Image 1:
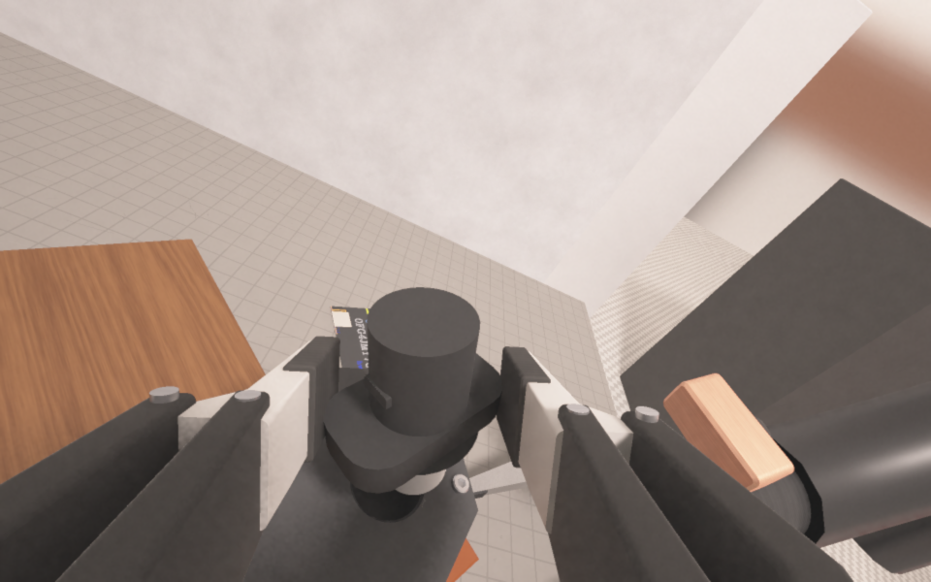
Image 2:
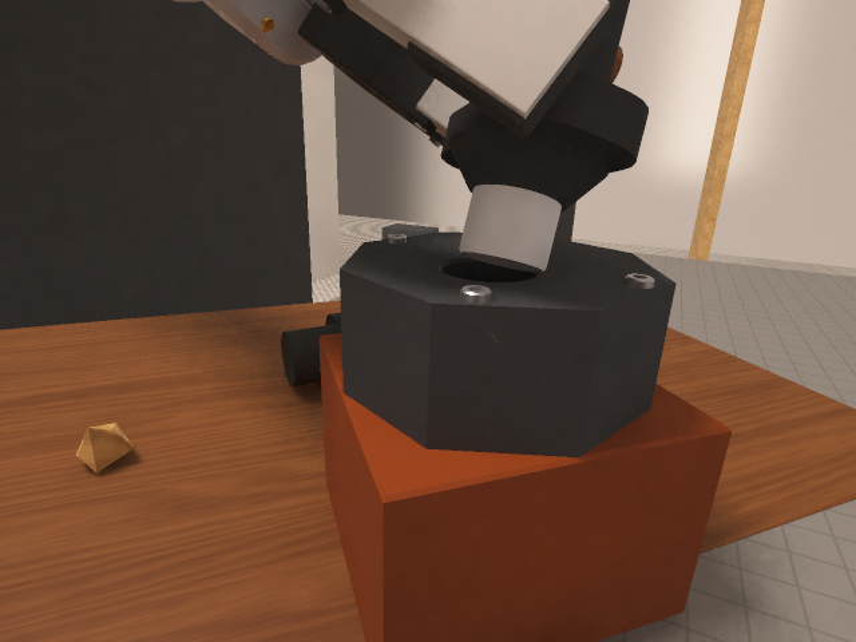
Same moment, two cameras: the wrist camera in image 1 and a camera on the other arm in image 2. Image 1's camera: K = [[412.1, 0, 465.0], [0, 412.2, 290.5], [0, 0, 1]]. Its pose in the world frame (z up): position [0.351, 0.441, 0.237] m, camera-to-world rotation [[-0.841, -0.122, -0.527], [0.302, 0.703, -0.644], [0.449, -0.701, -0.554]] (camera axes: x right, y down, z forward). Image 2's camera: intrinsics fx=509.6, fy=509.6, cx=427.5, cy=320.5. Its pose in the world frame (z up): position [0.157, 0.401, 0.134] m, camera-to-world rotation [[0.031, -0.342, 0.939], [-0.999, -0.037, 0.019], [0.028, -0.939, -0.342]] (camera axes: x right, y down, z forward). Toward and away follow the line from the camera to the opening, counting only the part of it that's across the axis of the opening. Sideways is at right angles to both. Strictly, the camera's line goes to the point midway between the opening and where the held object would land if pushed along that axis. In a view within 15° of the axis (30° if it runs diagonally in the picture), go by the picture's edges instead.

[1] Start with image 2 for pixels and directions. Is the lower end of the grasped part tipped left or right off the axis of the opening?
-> Left
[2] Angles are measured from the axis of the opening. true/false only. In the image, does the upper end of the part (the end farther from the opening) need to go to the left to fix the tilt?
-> true
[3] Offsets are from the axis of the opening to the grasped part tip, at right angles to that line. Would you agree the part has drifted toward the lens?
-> Yes
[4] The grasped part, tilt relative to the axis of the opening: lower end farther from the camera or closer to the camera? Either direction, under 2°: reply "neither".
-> Closer
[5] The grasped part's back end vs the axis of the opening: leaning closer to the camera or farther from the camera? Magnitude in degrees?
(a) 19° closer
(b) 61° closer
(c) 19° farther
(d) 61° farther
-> c
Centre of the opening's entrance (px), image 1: [388, 480]
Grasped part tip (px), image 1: [414, 466]
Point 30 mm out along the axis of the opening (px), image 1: [423, 435]
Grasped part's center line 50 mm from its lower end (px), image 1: [421, 361]
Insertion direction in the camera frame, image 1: [-0.45, 0.70, 0.55]
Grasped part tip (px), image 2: [501, 262]
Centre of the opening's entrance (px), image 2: [488, 268]
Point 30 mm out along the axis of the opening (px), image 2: [497, 150]
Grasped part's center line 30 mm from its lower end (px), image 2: [530, 143]
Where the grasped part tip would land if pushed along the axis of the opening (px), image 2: [500, 277]
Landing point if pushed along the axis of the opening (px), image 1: [410, 471]
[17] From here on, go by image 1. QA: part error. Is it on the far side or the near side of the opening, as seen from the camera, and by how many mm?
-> Far side, 8 mm
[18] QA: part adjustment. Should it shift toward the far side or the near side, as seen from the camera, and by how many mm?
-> Near side, 8 mm
